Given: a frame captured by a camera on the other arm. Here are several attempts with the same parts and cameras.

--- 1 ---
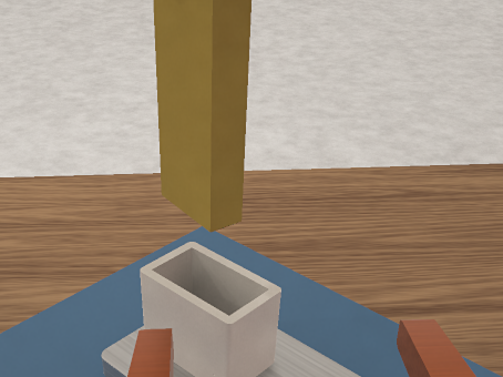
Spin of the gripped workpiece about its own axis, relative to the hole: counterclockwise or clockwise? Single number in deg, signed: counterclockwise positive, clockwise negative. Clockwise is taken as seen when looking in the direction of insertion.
-12
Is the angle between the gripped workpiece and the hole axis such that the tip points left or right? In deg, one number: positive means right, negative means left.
0
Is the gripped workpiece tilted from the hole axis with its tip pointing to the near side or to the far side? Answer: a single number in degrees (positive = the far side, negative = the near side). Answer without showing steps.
0
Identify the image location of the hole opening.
x=209, y=279
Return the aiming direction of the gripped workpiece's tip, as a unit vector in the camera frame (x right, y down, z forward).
[0.00, 0.76, 0.65]

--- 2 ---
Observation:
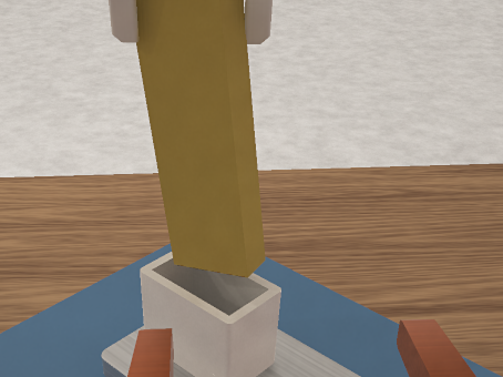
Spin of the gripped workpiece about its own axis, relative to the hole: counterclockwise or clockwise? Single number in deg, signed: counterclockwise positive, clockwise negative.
+13
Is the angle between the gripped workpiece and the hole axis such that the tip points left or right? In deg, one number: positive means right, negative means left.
+8
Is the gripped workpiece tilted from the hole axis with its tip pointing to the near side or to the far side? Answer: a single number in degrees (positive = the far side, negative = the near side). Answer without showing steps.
-6
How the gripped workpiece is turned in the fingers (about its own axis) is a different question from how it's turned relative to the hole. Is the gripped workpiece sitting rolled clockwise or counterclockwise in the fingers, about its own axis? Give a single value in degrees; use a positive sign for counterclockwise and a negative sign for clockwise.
-30
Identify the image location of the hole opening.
x=209, y=279
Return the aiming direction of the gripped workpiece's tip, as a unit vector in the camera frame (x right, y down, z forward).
[0.13, 0.83, 0.55]

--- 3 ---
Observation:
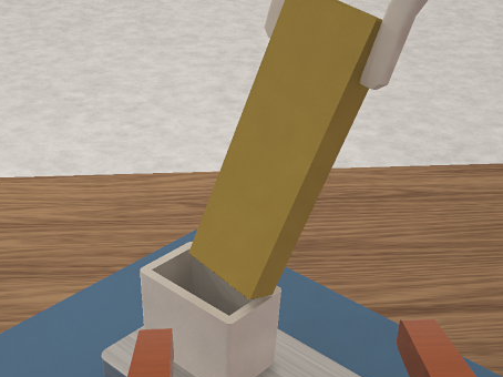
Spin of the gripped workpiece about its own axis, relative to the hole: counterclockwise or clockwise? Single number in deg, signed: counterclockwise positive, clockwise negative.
-1
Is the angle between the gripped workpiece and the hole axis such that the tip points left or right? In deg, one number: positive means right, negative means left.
-19
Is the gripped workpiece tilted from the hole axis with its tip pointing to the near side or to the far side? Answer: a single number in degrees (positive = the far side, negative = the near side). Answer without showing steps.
-9
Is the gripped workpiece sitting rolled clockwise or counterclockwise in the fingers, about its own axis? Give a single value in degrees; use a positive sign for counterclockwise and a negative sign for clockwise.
0
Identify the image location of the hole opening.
x=209, y=279
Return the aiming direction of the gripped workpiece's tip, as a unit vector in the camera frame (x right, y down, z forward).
[-0.34, 0.80, 0.49]

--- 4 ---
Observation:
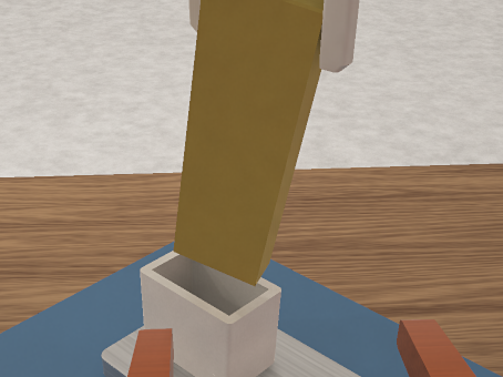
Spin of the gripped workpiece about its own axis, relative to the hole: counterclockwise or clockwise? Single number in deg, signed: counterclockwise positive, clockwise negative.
+19
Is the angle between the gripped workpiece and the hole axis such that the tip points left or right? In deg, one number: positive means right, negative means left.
-7
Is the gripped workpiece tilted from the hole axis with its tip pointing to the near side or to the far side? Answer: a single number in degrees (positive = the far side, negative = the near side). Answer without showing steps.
+10
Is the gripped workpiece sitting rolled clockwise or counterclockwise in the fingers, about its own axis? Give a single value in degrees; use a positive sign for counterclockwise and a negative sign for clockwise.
+17
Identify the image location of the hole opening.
x=209, y=279
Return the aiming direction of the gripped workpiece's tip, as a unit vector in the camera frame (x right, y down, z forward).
[-0.12, 0.63, 0.77]

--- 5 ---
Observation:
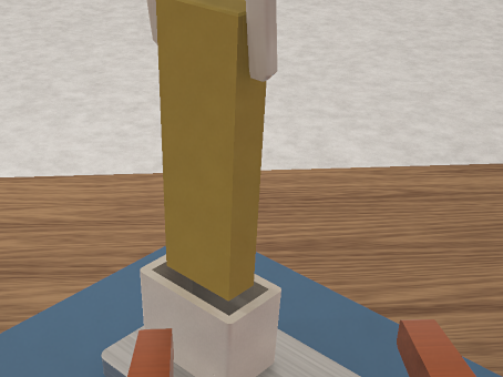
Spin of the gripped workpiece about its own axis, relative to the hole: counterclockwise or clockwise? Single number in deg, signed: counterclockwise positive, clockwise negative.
0
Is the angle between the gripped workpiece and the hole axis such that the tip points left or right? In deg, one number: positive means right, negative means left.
0
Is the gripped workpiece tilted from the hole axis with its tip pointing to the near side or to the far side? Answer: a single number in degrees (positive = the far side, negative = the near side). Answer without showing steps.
0
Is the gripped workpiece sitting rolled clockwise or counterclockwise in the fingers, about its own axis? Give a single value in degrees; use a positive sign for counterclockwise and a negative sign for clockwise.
0
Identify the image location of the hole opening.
x=209, y=279
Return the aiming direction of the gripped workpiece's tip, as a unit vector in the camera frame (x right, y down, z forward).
[0.00, 0.76, 0.65]

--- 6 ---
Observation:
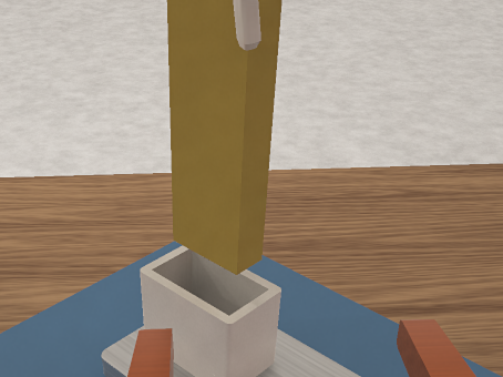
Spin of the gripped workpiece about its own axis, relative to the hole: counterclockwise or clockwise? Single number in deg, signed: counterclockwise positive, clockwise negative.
0
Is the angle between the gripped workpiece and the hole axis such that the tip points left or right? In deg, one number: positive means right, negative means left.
0
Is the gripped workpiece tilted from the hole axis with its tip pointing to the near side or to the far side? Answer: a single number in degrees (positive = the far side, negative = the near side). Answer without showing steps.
0
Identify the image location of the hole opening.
x=209, y=279
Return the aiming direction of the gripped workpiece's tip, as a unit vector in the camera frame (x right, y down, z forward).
[-0.01, 0.76, 0.65]

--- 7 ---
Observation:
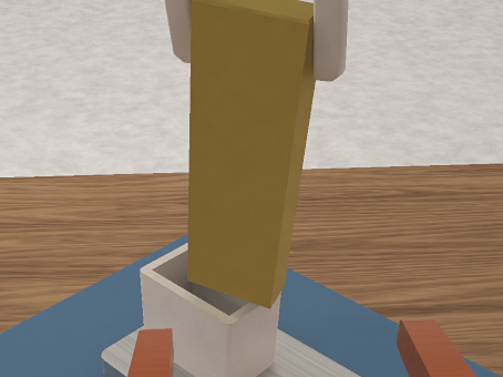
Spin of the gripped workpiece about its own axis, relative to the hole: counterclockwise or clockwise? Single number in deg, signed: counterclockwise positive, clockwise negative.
+18
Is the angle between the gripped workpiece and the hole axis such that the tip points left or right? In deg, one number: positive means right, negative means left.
-2
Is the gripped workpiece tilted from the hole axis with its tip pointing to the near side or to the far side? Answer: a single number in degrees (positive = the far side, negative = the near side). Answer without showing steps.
+5
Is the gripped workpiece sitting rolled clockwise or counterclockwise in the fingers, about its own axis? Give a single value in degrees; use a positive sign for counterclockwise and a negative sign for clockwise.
0
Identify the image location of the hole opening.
x=209, y=279
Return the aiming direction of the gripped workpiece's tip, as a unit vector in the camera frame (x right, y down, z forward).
[-0.03, 0.71, 0.71]

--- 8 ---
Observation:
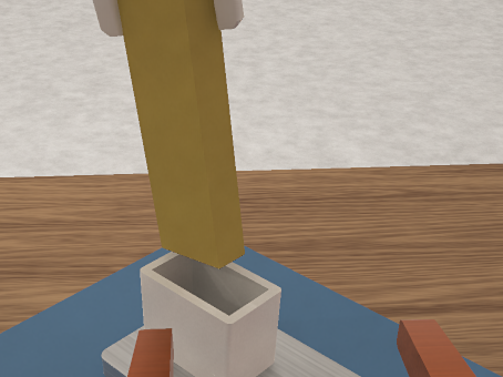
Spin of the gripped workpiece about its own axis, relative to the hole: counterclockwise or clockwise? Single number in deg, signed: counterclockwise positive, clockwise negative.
-2
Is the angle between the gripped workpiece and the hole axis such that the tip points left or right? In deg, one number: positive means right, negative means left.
+8
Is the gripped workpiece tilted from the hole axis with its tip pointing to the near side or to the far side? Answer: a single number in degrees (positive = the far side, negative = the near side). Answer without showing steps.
-7
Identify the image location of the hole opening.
x=209, y=279
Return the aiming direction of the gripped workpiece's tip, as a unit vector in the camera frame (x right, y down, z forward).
[0.13, 0.83, 0.54]
